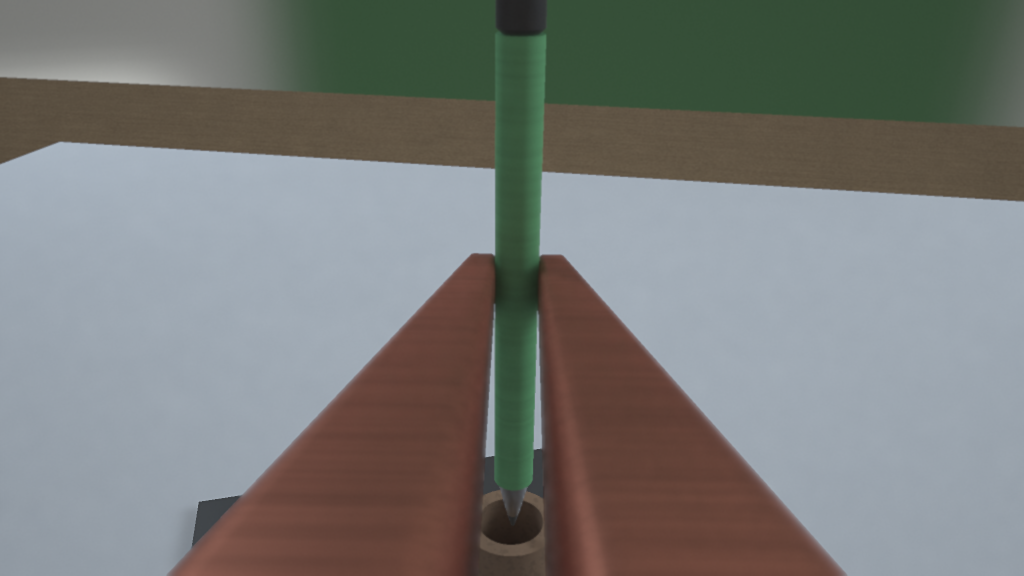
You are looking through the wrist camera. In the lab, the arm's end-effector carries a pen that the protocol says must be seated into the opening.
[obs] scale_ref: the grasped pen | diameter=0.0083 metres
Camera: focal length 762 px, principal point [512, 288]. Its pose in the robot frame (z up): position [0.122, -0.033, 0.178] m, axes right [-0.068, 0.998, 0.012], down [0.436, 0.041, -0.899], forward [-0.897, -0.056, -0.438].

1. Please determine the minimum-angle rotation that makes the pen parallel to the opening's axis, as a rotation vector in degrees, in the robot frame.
[0, 0, 0]
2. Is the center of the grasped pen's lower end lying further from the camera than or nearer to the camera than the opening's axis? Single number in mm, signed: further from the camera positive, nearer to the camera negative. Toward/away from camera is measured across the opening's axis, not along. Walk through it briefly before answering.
Leading end at [512, 524], opening at [510, 520]
Gap along the axis ≈ 1.2 mm
Pushed straight in, it lands at [512, 528]
Its miss has a component of 7.5 px nearer to the camera
Scale that way ≈ 3.18 px/mm
Offset = 7.5 / 3.18 = 2.4 mm
Final answer: -2.4
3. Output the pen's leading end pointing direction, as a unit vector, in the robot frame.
[0.00, 0.00, -1.00]
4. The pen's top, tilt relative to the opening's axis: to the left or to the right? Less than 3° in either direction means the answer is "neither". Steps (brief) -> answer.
Leading end at [512, 524]
50 mm back along its center line: [515, 328]
If it were straight, that would be at [515, 328]
The difference has a component of 0.0 px to the left
At about 5.14 px/mm, that's 0.0 / 5.14 = 0.0 mm
Its top leans asin(0.0 / 50) = 0° that way
Final answer: neither
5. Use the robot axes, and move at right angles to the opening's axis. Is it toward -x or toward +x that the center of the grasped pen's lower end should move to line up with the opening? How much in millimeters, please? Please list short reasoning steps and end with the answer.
Move to the right ≈ -0.4 mm, along [-0.06, 1.00, 0.00]
Move further from the camera ≈ 2.4 mm, along [-1.00, -0.06, 0.00]
x: -0.4 × -0.06 + 2.4 × -1.0 = -2.4 mm
Final answer: 2.4 mm -x
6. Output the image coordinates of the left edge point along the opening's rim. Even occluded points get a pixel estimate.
[478, 520]
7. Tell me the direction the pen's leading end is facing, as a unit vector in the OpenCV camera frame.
[-0.01, 0.90, 0.44]
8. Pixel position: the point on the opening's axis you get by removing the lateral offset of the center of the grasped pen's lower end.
[510, 516]
